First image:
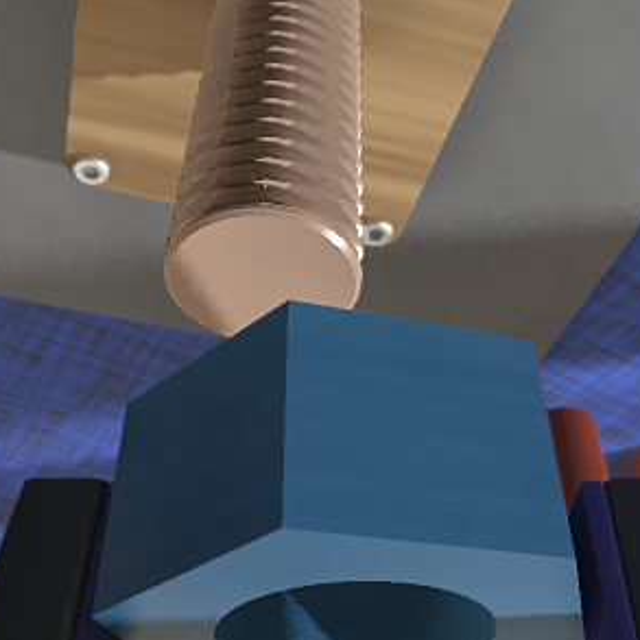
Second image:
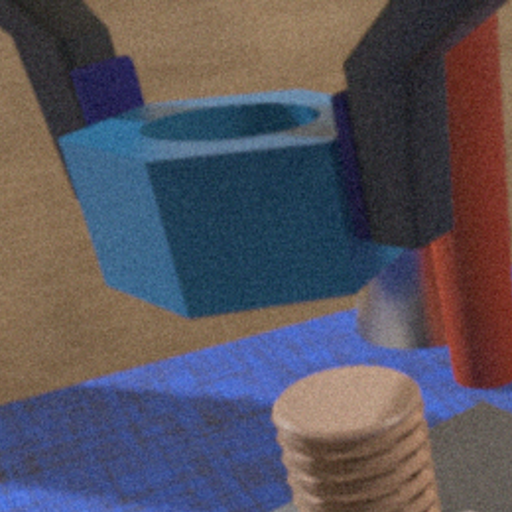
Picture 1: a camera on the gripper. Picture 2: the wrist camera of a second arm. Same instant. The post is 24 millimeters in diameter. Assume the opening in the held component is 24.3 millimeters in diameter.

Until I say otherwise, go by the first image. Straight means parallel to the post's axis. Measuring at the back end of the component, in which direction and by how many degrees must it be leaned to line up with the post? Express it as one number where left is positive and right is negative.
+2°
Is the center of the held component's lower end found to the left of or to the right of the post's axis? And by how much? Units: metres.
Right, 0.0103 m
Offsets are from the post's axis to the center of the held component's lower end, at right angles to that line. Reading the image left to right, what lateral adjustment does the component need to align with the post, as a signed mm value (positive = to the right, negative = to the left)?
-10.3 mm
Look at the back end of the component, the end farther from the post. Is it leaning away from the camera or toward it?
Away
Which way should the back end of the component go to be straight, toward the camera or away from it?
Toward the camera, by 2°.
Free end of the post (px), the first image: (262, 284)
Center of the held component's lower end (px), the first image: (350, 431)
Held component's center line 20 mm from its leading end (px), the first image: (355, 632)
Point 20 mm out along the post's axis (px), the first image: (248, 428)
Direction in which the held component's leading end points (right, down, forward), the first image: [-0.03, -0.75, 0.66]
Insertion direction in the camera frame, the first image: [0.00, -0.72, 0.69]
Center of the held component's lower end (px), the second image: (264, 265)
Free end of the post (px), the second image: (346, 397)
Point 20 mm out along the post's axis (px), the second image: (321, 276)
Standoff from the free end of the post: 0.0203 m
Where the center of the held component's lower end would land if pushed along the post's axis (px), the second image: (294, 386)
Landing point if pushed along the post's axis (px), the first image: (350, 284)
